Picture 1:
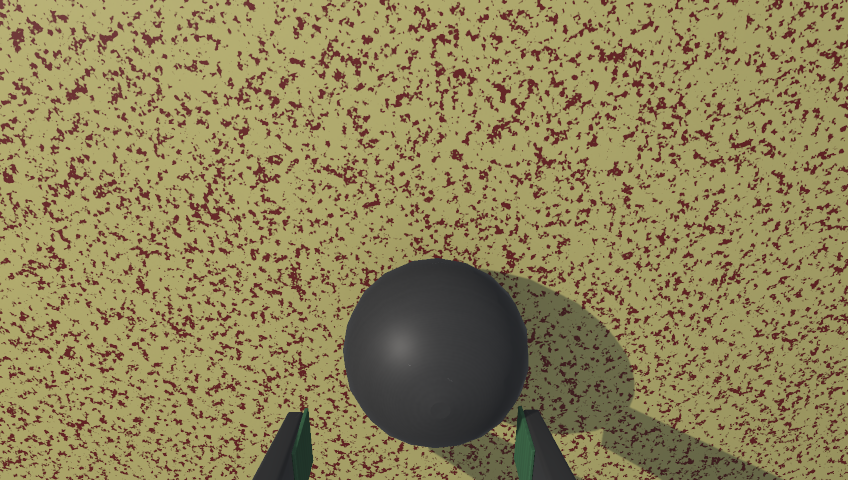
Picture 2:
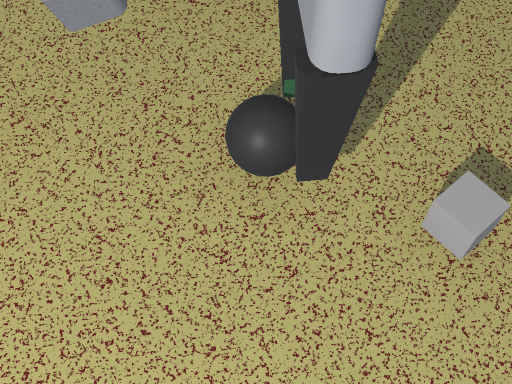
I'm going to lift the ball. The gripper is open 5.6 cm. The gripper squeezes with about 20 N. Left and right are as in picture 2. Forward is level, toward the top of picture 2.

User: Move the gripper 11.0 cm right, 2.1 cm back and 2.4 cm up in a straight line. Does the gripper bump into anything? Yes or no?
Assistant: No
